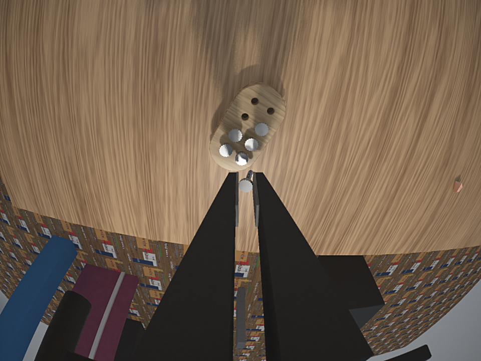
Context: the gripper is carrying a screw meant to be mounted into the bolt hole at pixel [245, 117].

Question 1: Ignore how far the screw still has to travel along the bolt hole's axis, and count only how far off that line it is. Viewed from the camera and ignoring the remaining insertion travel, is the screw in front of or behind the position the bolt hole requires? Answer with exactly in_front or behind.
behind
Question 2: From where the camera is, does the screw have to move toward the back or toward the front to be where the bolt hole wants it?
front
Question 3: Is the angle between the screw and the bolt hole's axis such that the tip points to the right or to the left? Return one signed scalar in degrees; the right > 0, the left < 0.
12.1
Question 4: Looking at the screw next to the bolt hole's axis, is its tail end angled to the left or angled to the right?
left
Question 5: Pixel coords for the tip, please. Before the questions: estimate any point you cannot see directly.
(250, 172)
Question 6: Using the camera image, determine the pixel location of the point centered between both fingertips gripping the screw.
(245, 181)
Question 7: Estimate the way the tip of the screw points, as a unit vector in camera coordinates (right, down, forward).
[0.21, -0.48, 0.85]
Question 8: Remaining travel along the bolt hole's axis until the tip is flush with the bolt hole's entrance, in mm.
Can't tell exactly from nearly end-on: about 9 to 27 mm. A look from the side would help.
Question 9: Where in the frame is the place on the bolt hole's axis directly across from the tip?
(245, 121)
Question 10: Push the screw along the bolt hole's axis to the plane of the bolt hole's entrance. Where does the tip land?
(250, 165)
